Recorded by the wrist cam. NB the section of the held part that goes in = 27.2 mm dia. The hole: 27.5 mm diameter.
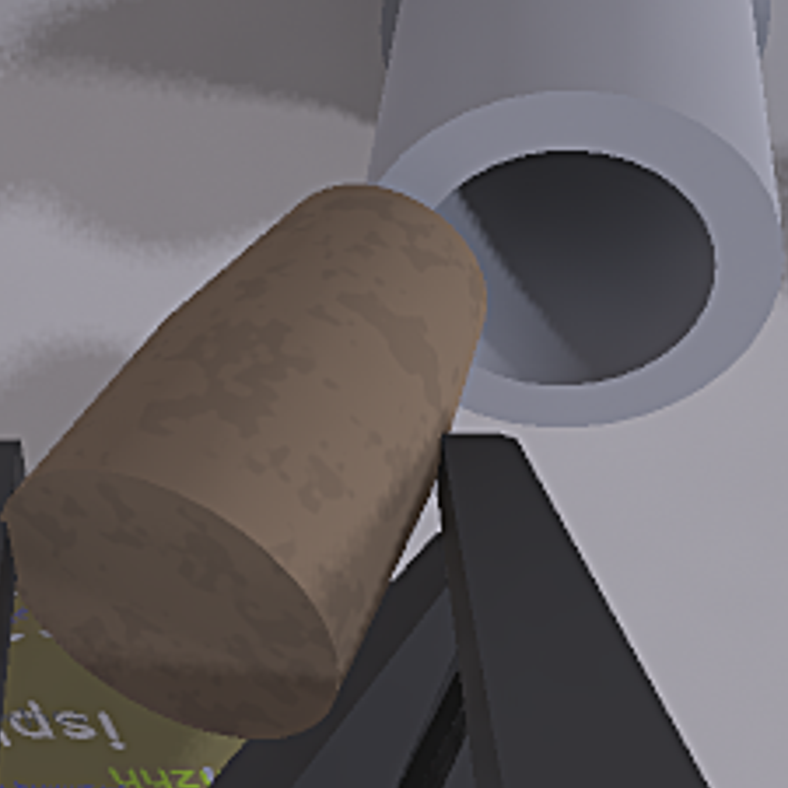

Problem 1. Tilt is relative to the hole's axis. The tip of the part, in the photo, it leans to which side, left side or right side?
right
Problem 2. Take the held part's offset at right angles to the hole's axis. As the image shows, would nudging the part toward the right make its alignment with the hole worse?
No
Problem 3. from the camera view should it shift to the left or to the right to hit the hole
to the right
